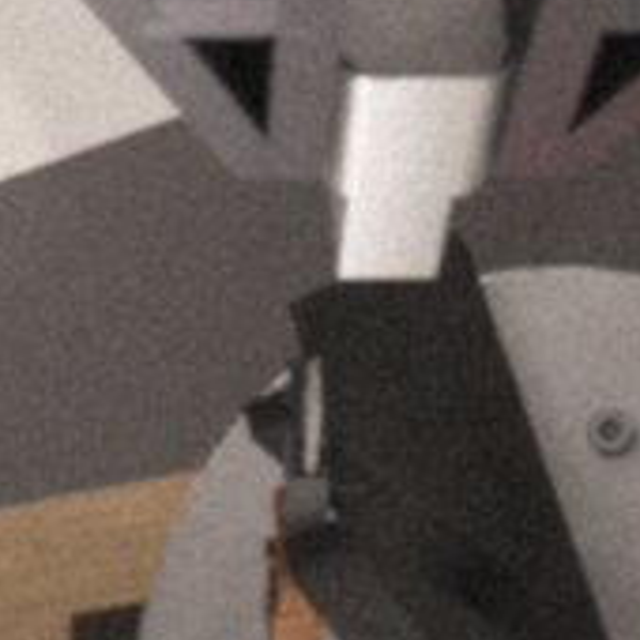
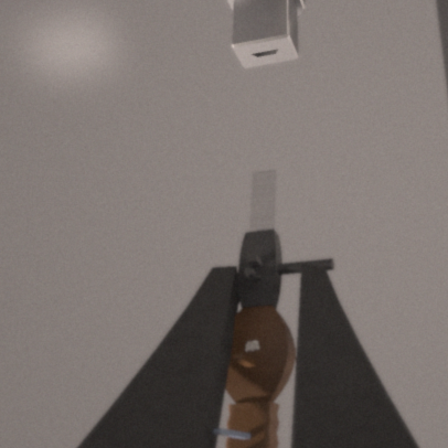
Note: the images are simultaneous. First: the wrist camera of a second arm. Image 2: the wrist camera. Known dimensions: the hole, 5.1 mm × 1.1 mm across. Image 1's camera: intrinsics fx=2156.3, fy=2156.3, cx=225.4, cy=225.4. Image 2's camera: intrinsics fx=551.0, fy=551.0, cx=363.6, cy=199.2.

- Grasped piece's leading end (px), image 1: (315, 381)
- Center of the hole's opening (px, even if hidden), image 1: (382, 207)
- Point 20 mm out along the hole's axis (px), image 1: (359, 355)
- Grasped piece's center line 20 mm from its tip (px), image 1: (303, 504)
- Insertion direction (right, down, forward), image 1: [0.02, -0.51, -0.86]
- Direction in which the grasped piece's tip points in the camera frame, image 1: [0.01, -0.54, -0.84]
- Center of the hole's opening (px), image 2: (265, 53)
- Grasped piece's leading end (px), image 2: (265, 171)
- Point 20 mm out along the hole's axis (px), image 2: (265, 151)
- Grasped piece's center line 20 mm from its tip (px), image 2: (259, 292)
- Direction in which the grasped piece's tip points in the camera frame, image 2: [-0.04, -0.89, 0.45]
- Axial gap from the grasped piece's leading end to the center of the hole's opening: 22 mm
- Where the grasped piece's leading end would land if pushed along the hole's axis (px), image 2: (265, 66)
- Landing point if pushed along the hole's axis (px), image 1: (333, 223)
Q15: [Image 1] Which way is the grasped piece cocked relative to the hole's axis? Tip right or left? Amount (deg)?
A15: 0°
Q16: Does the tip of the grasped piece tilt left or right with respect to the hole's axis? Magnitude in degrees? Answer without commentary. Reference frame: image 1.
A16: 0°
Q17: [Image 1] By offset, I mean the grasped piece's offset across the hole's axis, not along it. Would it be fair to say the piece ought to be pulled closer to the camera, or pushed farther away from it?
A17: pushed
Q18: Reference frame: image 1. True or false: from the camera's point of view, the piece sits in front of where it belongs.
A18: True
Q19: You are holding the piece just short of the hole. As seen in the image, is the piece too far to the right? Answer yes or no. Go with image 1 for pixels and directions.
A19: No
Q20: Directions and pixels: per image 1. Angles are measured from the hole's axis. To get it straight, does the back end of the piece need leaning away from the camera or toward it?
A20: Away from the camera
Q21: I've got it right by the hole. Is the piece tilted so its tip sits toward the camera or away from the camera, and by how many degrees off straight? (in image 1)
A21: Tip away from the camera, 2°
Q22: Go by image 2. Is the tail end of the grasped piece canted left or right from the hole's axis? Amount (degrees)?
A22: 2° left
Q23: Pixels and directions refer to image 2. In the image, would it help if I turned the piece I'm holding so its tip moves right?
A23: No
